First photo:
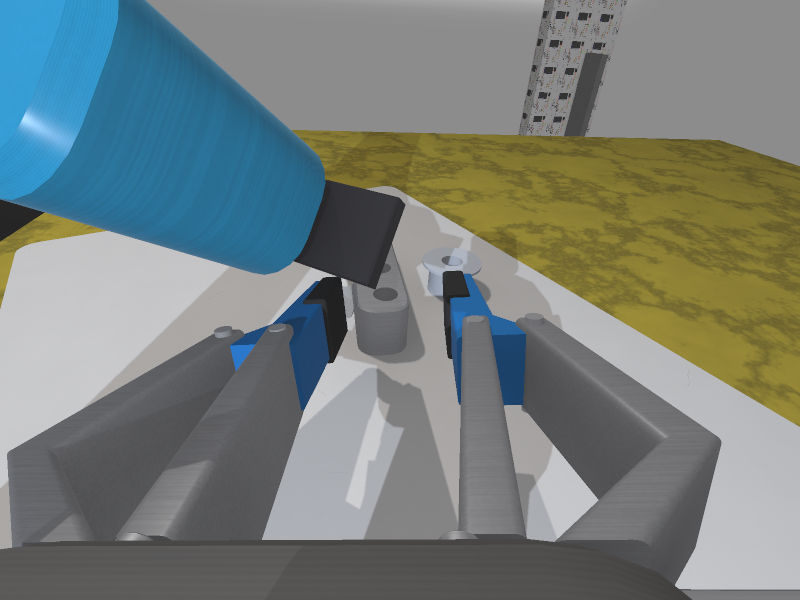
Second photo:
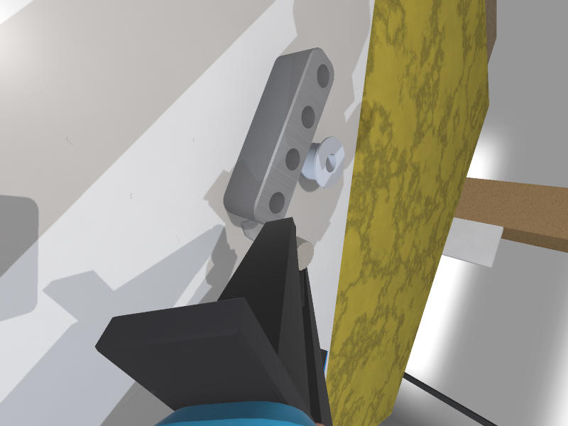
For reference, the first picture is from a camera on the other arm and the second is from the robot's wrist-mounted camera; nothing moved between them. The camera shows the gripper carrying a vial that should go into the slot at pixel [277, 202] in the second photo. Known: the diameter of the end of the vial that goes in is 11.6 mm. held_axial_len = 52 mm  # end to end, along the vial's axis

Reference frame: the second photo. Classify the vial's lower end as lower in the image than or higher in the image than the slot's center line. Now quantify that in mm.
Lower, 18.9 mm
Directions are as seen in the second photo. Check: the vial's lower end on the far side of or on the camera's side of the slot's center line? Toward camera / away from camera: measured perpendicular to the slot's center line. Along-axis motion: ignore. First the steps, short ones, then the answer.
The second photo: tip at (242, 223), slot at (277, 202)
The first photo: tip at (348, 316), slot at (385, 294)
Let g be the gap along the axis, d the offset away from the second photo's camera, and s the offset downward in the second photo
s ≈ 18.9 mm
In the second photo it looks -17.2 mm out along the axis: 0.73 g + 0.68 d - 0.05 s = -17.2
In the first photo it looks -19.9 mm across the axis (right is positive): 0.98 d + 0.21 s = -19.9
Solving: g = 0.4 mm, d = -24.4 mm
So: Camera's side
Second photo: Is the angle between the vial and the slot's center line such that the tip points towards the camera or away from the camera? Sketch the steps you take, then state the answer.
If it were straight, the vial would be seen about 42° from end-on
It's seen about 39° from end-on
Its rear end leans 42 - 39 = 3° towards the camera, so its tip points away from the camera
So: Away
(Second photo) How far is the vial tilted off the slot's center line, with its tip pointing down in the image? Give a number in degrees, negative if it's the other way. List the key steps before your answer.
Tip at (242, 223)
50 mm back along its center line: (300, 254)
If it were straight, that would be at (307, 247)
The difference has a component of 8.4 px down in the image
At about 2.1 px/mm, that's 8.4 / 2.1 = 4.0 mm
Its rear end leans asin(4.0 / 50) = 5° that way, so its tip points up in the image
So: -5
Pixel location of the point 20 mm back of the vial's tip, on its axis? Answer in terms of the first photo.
(345, 287)
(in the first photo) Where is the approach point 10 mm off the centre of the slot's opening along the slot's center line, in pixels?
(385, 279)
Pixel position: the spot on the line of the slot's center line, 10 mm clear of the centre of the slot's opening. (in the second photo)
(288, 205)
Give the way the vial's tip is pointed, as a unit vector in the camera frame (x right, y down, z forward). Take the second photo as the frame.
[-0.66, -0.27, 0.70]
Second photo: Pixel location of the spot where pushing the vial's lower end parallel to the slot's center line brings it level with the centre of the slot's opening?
(242, 223)
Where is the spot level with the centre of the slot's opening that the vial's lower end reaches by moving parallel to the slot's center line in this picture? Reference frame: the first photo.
(348, 316)
